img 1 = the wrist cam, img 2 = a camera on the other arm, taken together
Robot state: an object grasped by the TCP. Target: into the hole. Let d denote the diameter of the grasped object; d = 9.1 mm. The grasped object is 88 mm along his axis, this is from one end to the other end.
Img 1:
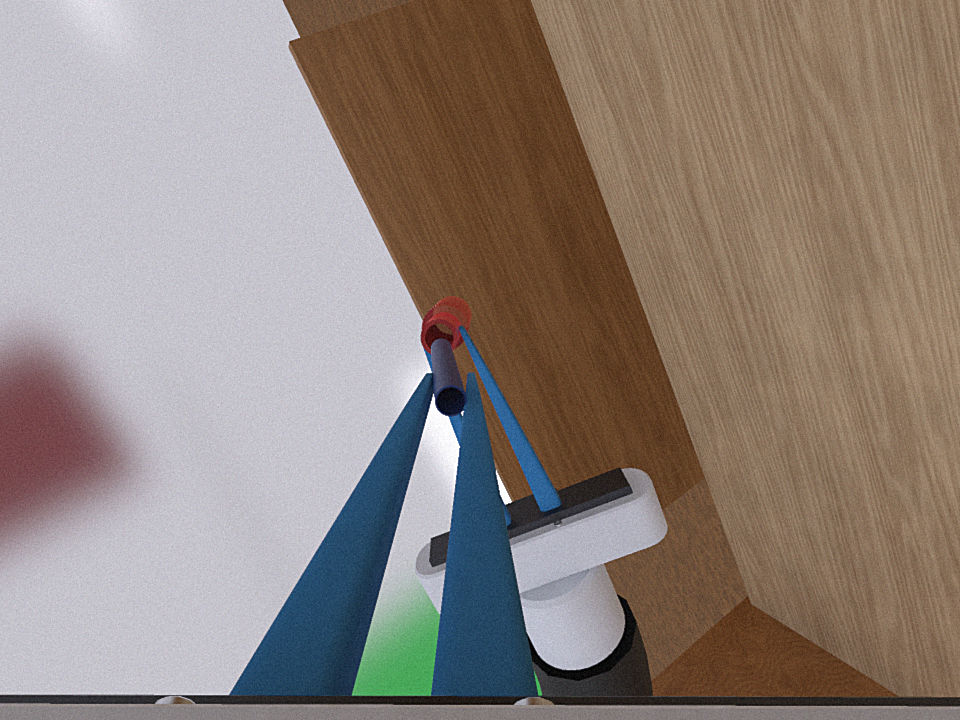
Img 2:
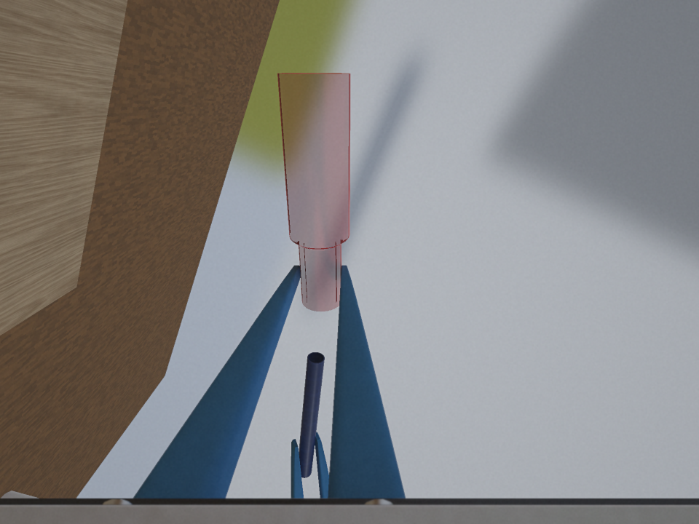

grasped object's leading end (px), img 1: (441, 348)
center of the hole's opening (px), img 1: (439, 337)
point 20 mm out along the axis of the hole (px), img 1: (435, 344)
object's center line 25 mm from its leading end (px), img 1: (443, 359)
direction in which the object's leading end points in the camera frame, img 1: [-0.10, -0.19, 0.98]
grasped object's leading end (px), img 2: (316, 357)
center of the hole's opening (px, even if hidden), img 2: (322, 300)
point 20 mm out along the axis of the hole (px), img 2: (323, 333)
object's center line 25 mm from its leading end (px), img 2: (312, 393)
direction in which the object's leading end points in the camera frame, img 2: [0.12, -0.90, -0.42]
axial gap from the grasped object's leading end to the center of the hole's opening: 34.8 mm
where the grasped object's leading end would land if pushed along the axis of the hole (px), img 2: (313, 301)
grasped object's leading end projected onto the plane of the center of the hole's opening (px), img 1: (447, 336)
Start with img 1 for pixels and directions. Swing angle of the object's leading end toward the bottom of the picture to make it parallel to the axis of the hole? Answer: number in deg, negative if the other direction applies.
-1
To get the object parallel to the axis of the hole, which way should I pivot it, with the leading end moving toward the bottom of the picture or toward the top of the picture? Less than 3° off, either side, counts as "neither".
neither
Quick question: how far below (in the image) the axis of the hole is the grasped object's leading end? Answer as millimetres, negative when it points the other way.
-0.6
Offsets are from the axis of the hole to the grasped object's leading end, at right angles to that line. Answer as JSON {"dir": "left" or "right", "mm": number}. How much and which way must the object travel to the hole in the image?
{"dir": "left", "mm": 4.1}
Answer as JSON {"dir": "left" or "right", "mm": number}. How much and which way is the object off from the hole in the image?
{"dir": "right", "mm": 4.1}
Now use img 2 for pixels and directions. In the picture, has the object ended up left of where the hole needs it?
Yes
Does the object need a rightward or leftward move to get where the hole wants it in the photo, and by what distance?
Rightward, 4.1 mm
